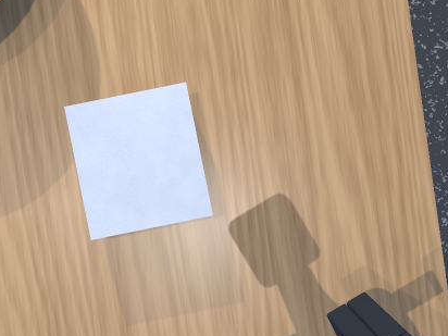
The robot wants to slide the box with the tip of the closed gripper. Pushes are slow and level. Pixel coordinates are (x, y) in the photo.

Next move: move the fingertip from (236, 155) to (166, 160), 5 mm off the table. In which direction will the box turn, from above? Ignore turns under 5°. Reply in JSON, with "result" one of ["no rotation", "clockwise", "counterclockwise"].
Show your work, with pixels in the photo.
In the photo, it goes mostly left.
The center of mass is at (141, 163).
The push's line passes through the center of mass.
Pushing left, through the center of mass, slides it with almost no turn.
Answer: {"result": "no rotation"}
